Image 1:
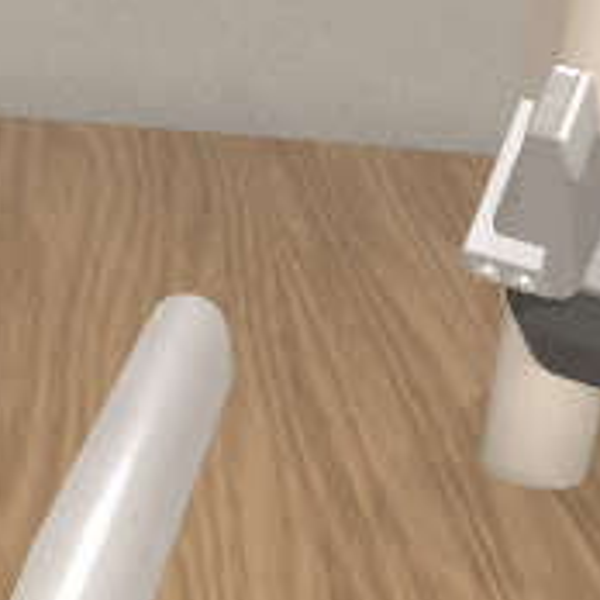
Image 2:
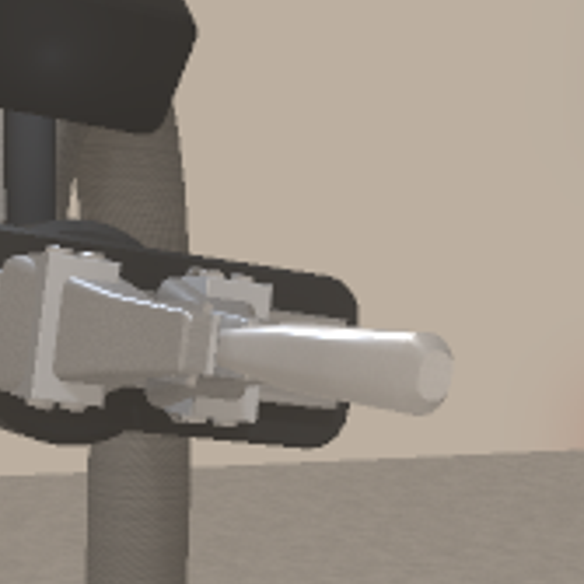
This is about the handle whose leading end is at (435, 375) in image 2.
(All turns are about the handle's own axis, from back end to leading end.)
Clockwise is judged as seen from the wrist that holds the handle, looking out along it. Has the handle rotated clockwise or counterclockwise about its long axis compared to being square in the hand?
counterclockwise
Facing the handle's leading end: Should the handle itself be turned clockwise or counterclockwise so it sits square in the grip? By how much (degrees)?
5 degrees counterclockwise
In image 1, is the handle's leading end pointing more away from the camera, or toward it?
away
